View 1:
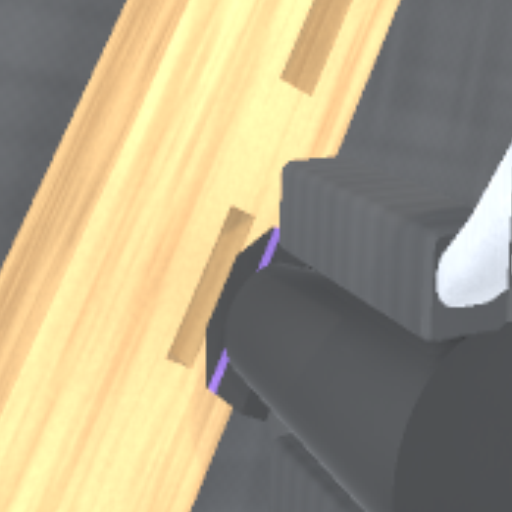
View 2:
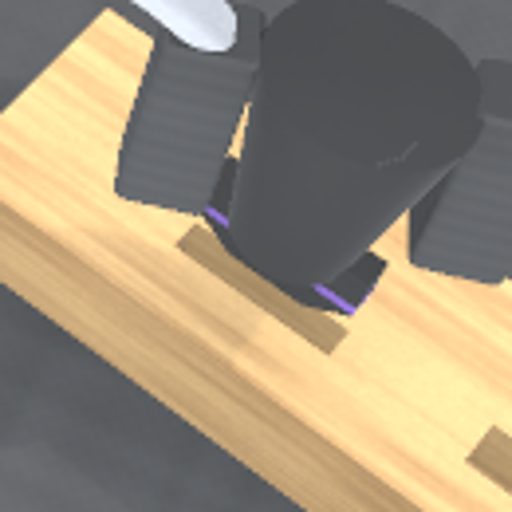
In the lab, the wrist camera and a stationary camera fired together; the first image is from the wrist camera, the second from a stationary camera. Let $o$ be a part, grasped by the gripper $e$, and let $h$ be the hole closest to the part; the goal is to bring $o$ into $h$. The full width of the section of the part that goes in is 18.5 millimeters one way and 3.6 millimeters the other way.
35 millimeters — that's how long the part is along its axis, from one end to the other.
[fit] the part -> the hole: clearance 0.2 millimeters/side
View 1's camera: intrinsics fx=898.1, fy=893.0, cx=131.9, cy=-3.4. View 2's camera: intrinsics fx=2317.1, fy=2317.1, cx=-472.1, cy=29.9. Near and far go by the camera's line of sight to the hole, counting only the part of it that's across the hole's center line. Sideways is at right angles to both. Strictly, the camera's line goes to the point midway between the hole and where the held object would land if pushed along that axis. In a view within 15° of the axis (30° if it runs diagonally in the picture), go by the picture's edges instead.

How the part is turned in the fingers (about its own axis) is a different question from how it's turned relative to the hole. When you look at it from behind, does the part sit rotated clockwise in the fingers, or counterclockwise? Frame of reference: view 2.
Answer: clockwise
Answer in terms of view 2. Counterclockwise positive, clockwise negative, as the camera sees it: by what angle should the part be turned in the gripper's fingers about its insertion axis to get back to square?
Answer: 27.2°
